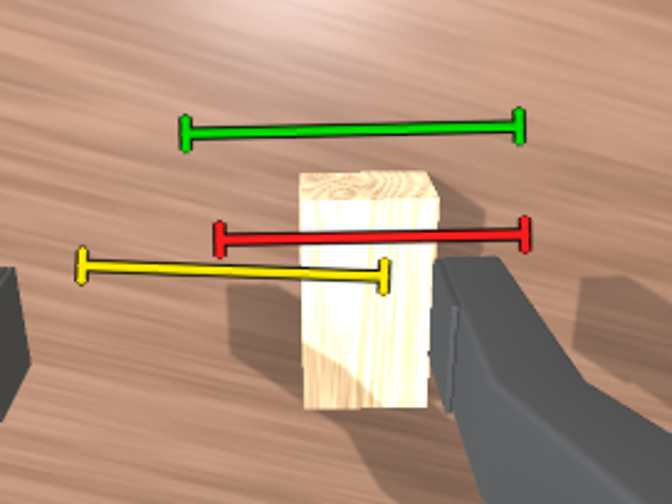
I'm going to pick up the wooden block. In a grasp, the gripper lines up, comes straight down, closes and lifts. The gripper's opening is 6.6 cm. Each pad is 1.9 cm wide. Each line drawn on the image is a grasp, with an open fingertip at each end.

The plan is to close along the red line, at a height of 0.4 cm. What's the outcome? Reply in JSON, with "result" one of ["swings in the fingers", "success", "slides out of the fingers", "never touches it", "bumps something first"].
{"result": "success"}
